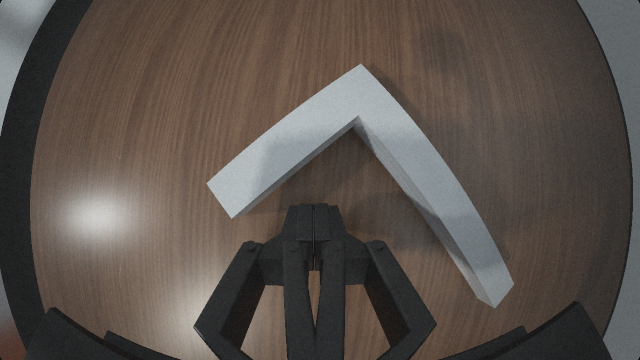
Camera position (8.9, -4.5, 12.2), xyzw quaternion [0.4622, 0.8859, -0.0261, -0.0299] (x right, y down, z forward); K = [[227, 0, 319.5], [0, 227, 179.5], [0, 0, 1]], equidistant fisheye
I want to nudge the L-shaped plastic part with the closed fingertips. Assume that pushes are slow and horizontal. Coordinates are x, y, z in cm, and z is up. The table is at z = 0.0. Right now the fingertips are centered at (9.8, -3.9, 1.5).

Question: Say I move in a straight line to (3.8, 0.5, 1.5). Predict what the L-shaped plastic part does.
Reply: It slides along with almost no turn.

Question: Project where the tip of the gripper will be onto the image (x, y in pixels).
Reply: (445, 170)

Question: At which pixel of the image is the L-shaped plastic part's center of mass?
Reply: (397, 186)
